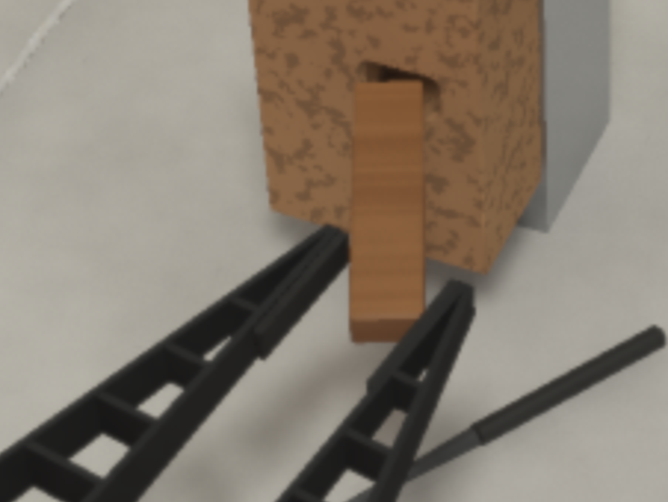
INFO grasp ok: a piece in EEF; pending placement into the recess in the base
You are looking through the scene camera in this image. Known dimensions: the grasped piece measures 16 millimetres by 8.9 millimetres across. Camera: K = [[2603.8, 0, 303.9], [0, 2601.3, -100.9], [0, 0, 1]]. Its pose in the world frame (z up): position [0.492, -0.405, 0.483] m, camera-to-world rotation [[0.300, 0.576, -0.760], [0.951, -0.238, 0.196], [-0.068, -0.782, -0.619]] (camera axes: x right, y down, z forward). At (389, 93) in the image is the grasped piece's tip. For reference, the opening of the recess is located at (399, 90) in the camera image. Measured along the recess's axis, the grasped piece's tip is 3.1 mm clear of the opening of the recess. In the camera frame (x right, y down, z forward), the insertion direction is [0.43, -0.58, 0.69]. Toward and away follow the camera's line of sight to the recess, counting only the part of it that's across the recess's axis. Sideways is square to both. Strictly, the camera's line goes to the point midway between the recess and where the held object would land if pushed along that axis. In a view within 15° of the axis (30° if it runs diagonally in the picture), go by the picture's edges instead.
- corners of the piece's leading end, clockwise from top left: (357, 83), (419, 81), (420, 104), (359, 105)
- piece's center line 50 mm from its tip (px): (388, 249)
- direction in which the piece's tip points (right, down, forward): [0.03, -0.61, 0.79]
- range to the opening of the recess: 60.5 cm
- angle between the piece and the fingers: 32.4°
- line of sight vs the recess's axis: 48.9°
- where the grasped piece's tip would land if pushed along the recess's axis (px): (394, 85)
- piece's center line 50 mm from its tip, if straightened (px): (294, 239)

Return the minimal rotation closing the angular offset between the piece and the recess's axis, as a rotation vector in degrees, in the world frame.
[1, 1, -24]

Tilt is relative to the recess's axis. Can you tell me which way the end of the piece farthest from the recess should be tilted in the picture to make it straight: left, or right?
Left

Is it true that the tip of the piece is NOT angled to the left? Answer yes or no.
no

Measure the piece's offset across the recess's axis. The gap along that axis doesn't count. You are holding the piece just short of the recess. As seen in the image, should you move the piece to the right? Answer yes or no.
Yes

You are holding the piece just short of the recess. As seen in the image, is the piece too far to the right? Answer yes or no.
No

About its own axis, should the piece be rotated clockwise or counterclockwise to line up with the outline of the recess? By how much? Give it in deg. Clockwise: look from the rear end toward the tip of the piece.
0.0°

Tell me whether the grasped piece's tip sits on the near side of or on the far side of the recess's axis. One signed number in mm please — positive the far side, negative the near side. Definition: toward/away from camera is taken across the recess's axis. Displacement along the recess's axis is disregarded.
-0.7

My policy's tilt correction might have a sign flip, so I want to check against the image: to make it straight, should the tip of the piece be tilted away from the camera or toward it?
The tip should be tilted toward the camera.

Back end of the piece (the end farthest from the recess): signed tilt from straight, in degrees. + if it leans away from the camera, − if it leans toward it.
-11.9°

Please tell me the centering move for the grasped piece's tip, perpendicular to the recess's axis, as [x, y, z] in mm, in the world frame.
[0.8, 0.9, -1.4]
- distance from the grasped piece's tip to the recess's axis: 1.8 mm
